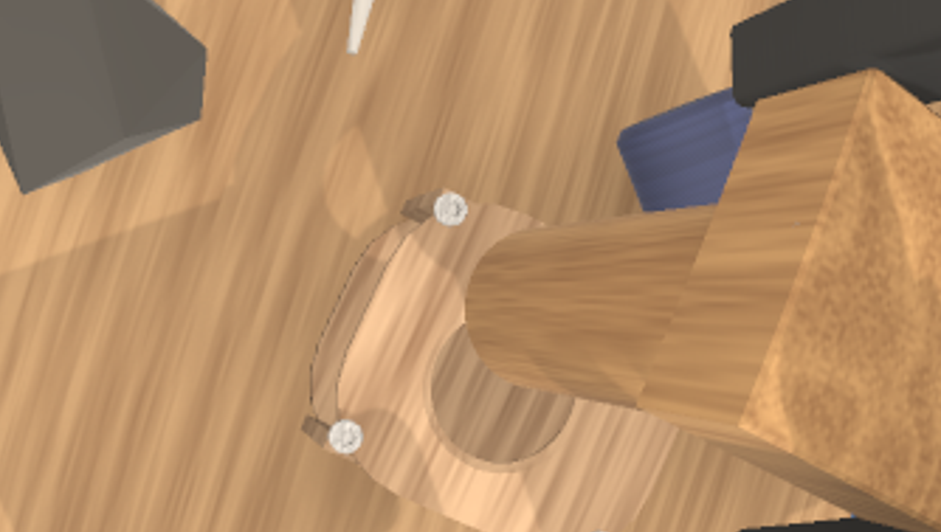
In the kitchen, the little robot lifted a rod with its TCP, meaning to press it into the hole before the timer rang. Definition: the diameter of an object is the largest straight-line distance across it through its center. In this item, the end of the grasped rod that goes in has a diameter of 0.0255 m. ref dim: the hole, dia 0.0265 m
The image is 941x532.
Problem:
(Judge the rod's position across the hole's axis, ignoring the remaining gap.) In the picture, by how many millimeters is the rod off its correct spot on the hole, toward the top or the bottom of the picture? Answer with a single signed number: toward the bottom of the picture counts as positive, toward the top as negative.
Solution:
-14 mm

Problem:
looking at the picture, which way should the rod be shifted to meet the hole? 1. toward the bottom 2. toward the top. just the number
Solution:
1

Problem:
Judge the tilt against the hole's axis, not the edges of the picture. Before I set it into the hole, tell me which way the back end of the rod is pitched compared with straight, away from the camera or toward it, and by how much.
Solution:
Away from the camera by 3°

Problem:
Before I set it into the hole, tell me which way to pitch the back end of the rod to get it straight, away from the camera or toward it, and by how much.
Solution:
Toward the camera by 3°
